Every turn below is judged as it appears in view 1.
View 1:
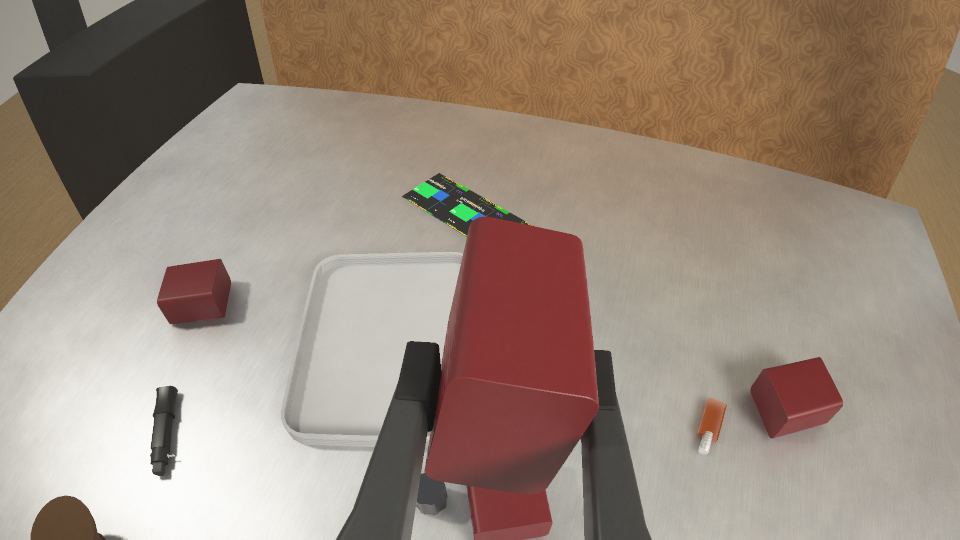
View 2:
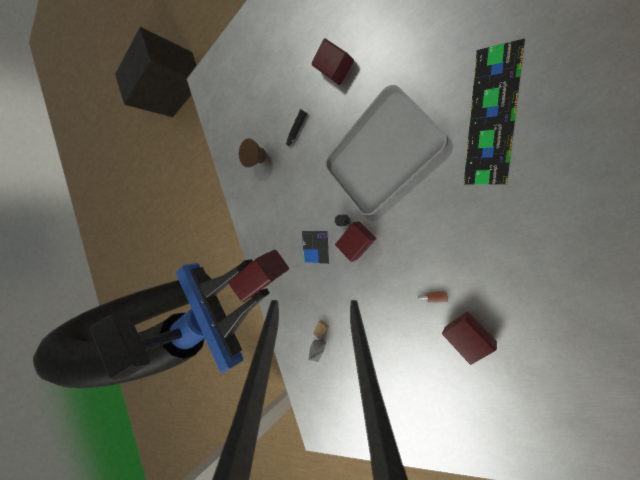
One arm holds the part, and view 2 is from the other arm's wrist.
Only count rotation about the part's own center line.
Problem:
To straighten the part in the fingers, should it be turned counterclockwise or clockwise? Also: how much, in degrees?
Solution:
11.4° counterclockwise
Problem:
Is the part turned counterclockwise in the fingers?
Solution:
No
